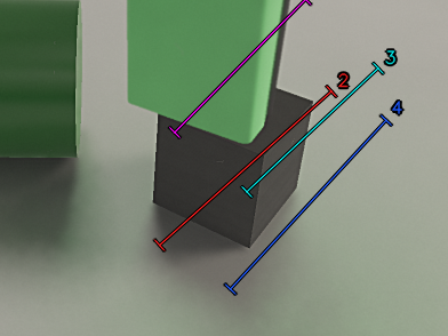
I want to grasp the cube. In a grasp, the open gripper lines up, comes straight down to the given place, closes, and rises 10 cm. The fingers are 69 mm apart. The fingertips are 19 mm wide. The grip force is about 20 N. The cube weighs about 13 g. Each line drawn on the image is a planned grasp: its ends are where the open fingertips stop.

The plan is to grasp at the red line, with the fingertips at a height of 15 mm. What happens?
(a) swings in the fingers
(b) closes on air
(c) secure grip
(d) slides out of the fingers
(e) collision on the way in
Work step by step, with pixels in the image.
Open fingertips: (159, 245) and (331, 91)
Way in: clear.
The fingers overlap it by 9 mm from their tips.
Width at the pads: 24 mm
Once gripped, the pads press on it head-on.
Weight: about 13 g
Center of mass: (231, 152), 7 mm horizontally from the middle of where it's gripped
The pads can hold that.
Answer: c
